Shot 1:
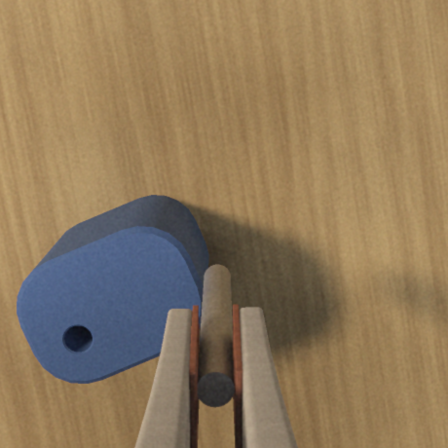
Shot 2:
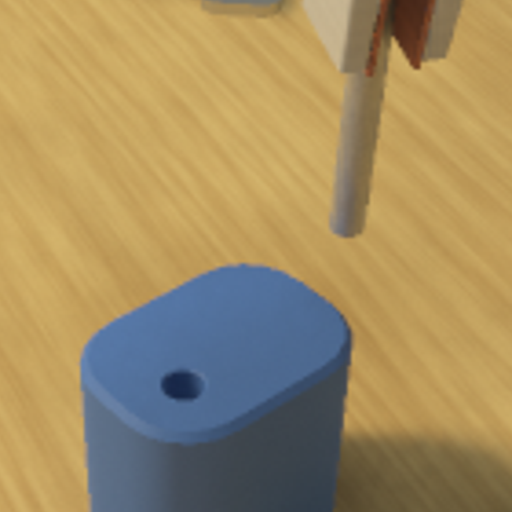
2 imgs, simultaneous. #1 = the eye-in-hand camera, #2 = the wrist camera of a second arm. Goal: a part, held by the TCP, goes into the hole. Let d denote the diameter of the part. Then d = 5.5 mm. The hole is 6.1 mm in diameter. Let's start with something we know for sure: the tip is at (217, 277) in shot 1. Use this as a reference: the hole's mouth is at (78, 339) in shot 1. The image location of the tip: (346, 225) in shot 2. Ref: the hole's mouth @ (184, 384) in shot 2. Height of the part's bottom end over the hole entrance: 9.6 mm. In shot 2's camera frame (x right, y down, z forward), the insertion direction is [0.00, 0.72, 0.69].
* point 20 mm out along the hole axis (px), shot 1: (59, 377)
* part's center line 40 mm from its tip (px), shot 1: (215, 362)
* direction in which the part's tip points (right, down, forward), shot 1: [-0.05, -0.17, 0.98]
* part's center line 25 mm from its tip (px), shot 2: (364, 86)
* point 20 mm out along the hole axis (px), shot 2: (184, 276)
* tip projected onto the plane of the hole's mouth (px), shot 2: (341, 274)
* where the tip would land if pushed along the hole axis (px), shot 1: (217, 264)

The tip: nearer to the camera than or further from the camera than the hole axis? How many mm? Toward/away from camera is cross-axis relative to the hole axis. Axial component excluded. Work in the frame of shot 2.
further, 26.6 mm

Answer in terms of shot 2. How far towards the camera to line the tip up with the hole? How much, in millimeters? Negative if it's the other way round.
26.6

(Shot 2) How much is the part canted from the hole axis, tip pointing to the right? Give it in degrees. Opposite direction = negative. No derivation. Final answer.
-1

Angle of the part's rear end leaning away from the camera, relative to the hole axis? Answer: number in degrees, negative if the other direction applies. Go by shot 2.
-2

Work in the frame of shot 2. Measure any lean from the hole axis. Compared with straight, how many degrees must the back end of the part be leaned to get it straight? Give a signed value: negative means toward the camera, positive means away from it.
+2°

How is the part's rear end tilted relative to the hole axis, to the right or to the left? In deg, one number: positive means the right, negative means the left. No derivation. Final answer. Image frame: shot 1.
1

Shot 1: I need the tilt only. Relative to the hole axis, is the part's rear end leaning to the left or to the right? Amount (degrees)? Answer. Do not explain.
right, 1°
